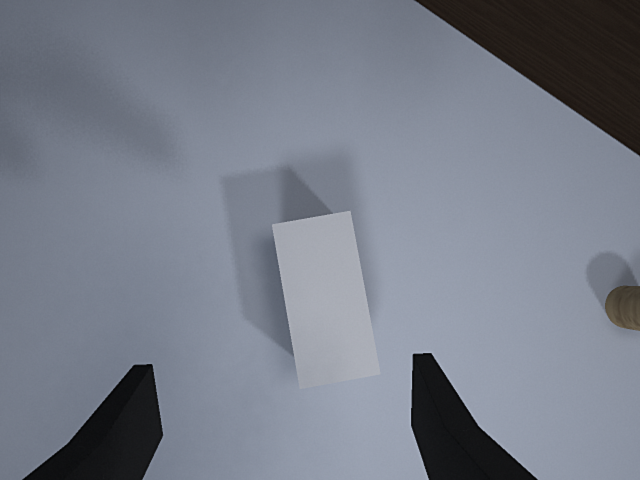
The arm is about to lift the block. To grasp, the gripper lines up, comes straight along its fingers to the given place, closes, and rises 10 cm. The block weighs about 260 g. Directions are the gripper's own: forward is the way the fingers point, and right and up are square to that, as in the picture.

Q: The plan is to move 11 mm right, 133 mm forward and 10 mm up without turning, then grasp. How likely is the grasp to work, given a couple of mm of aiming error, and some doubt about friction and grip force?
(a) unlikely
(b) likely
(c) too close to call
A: c

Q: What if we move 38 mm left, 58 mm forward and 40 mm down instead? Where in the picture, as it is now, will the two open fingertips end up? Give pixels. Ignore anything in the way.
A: [126, 402] and [291, 395]

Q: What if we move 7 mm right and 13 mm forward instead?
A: [196, 374] and [425, 365]

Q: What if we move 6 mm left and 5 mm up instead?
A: [133, 385] and [390, 375]

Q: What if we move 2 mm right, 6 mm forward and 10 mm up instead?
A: [167, 357] and [414, 347]
